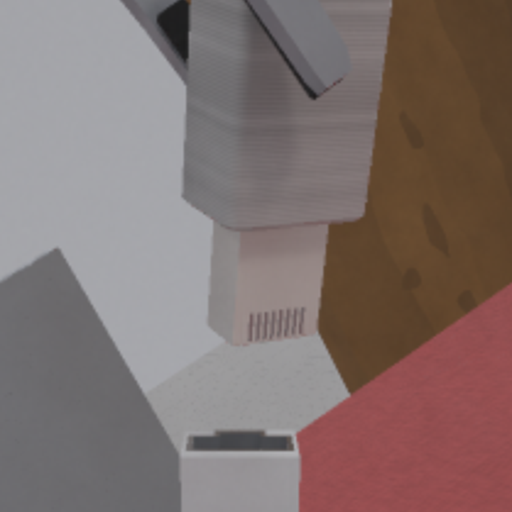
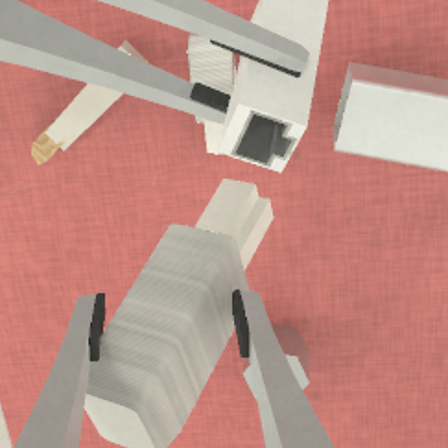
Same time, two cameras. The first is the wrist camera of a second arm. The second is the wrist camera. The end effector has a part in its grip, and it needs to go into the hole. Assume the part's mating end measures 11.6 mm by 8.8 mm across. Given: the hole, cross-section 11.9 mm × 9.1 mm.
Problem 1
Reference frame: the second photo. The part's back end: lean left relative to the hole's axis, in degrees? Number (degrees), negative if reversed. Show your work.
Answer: Tip at [245, 202]
50 mm back along its center line: [120, 421]
If it were straight, that would be at [194, 443]
The difference has a component of 77.6 px left
At about 6.27 px/mm, that's 77.6 / 6.27 = 12.4 mm
Its back end leans asin(12.4 / 50) = 14° that way, so its tip points right
So: 14
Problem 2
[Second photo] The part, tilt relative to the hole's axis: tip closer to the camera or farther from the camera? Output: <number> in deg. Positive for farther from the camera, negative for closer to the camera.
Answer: -2
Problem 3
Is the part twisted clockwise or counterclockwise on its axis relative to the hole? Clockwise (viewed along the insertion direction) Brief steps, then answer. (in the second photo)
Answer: Across its tip, its midline runs from [224, 198] to [266, 206]
Matched to the hole, that would run from [225, 191] to [265, 213]
So it's rolled about 29° counterclockwise
So: Counterclockwise
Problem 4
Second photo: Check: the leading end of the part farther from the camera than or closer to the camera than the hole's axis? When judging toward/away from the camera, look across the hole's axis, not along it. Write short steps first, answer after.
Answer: The second photo: tip at [245, 202], hole at [260, 139]
The first photo: tip at [261, 331], hole at [240, 443]
Let g be the gap along the axis, d the offset away from the second photo's camera, and s the offset to the right in the second photo
s ≈ -0.4 mm
In the second photo it looks 12.0 mm out along the axis: 0.72 g + 0.69 d = 12.0
In the first photo it looks 2.6 mm across the axis (right is positive): 0.98 d - 0.18 s = 2.6
Solving: g = 14.2 mm, d = 2.6 mm
So: Farther
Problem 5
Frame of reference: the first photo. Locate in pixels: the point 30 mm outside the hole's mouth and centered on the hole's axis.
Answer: [240, 196]
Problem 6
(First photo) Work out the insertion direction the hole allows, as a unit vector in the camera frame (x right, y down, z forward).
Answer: [0.00, 0.95, 0.31]
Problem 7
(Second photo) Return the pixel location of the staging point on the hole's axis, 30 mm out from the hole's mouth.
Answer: [235, 262]
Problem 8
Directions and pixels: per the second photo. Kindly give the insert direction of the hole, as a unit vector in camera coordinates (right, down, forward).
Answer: [0.21, -0.81, 0.54]
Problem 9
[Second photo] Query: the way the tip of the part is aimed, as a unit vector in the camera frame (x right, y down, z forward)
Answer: [0.45, -0.75, 0.48]
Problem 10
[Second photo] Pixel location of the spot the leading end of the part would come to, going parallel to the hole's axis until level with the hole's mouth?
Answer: [256, 148]
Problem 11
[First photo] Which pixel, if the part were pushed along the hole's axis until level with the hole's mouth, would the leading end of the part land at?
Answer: [260, 442]
